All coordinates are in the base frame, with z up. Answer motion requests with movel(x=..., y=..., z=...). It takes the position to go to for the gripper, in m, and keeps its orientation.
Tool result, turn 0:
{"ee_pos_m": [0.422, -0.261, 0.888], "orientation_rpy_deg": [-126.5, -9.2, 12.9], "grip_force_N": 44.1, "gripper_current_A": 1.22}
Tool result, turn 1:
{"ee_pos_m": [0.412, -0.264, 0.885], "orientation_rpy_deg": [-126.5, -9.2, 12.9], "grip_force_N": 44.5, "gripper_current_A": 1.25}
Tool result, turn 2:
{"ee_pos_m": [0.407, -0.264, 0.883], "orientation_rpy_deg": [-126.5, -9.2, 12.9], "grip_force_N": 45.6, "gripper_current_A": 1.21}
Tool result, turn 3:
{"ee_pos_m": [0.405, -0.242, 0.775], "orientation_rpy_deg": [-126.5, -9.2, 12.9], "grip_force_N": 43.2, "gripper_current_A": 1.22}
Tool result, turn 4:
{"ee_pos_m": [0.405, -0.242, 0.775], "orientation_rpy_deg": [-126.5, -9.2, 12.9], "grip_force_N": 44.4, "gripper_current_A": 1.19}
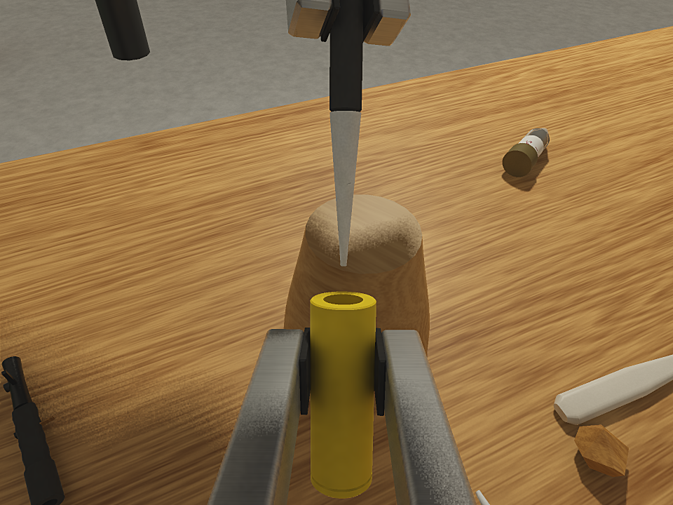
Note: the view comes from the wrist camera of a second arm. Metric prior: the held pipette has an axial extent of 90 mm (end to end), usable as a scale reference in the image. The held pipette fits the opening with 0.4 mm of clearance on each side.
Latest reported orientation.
[-126.5, -9.2, 12.9]
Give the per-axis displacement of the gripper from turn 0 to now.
[-0.017, 0.019, -0.113]
